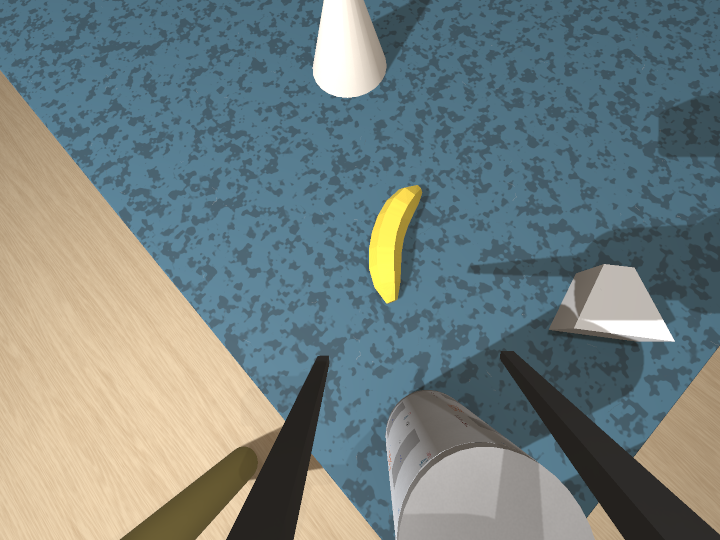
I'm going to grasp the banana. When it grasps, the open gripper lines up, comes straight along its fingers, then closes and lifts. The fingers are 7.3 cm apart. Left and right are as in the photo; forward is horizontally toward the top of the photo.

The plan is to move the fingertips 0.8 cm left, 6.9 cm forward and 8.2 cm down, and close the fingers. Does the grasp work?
No.

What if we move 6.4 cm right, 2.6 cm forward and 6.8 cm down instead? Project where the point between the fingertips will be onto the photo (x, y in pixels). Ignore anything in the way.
[494, 310]

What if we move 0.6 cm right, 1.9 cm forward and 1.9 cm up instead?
[434, 307]

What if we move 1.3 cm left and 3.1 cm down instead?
[381, 353]

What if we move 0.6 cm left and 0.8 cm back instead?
[400, 376]

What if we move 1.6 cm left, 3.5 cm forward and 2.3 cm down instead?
[374, 286]

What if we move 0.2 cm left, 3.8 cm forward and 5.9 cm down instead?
[397, 291]
